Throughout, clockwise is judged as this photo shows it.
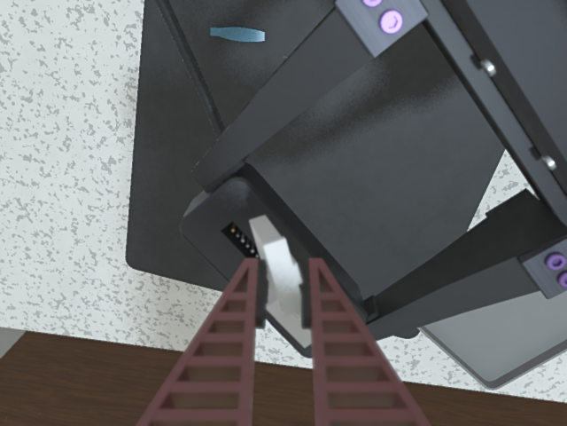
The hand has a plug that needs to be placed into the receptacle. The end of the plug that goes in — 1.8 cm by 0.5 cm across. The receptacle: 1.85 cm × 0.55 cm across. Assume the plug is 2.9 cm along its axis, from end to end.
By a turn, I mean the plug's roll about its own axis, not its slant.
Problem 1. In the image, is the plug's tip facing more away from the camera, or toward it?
Away

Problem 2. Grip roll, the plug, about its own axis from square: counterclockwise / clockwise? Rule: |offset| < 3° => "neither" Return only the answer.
Counterclockwise
